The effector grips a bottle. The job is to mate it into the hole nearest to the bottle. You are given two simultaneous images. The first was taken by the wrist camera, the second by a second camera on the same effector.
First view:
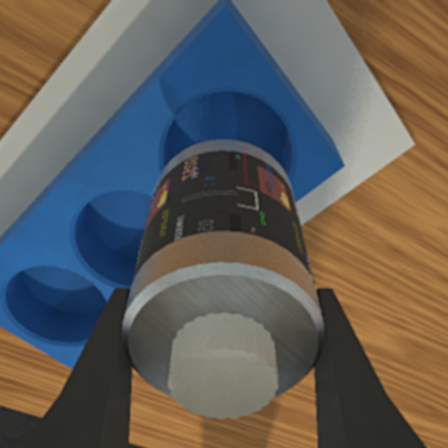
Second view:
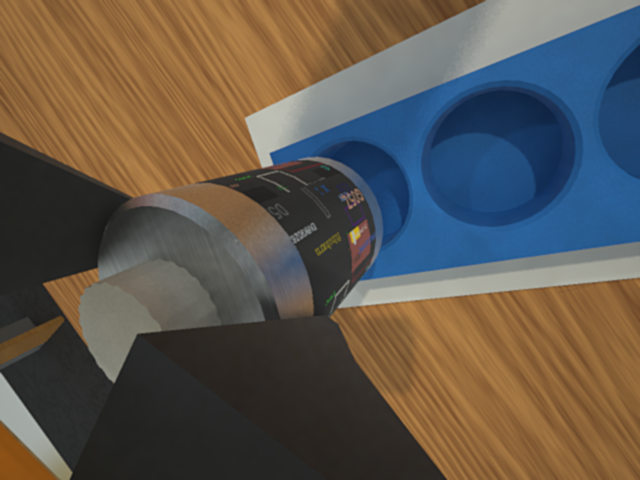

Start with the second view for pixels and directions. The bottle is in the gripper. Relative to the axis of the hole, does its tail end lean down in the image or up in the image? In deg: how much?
0 degrees
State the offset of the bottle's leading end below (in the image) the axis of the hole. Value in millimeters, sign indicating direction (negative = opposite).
0.7
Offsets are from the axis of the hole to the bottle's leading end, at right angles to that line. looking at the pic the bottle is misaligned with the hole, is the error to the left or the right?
to the right
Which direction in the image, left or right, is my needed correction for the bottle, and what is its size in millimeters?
Left, 1.8 mm
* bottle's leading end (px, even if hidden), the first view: (223, 207)
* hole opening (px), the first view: (227, 162)
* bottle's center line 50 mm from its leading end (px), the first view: (223, 288)
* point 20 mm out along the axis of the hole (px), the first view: (228, 182)
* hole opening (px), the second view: (351, 199)
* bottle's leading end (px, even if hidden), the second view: (320, 223)
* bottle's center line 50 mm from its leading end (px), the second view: (246, 270)
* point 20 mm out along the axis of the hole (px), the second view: (336, 208)
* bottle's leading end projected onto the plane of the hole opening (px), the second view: (354, 201)
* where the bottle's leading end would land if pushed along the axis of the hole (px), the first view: (223, 162)
